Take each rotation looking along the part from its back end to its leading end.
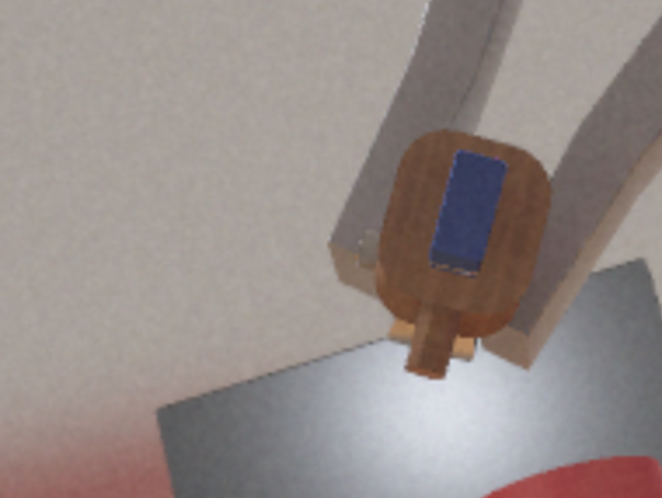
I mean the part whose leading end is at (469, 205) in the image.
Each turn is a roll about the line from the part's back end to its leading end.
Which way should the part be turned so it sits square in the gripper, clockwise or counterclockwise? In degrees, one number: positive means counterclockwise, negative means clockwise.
13
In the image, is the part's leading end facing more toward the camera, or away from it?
Toward
